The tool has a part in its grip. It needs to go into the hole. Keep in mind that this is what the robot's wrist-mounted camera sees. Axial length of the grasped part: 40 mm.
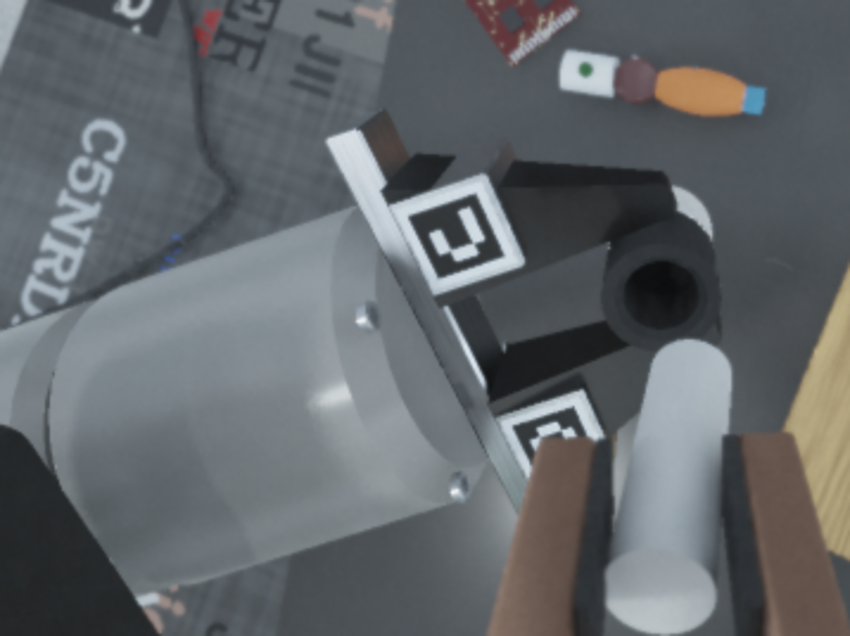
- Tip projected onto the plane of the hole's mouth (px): (688, 326)
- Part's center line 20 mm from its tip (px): (677, 464)
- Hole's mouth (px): (661, 299)

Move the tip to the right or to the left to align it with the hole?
Left

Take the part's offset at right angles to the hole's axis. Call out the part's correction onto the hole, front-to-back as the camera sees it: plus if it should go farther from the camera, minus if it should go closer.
-5.4 mm

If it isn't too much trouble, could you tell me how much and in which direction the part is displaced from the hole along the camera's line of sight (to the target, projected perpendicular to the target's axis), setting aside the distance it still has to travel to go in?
5.4 mm away from the camera
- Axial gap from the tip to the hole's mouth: 14.9 mm
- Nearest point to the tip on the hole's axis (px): (661, 344)
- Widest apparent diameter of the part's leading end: 81 px
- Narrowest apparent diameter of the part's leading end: 67 px
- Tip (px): (691, 374)
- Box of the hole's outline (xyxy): [622, 264, 699, 333]

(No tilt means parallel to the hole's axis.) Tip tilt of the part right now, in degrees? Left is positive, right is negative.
-7°

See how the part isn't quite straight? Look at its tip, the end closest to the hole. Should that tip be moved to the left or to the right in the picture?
Left
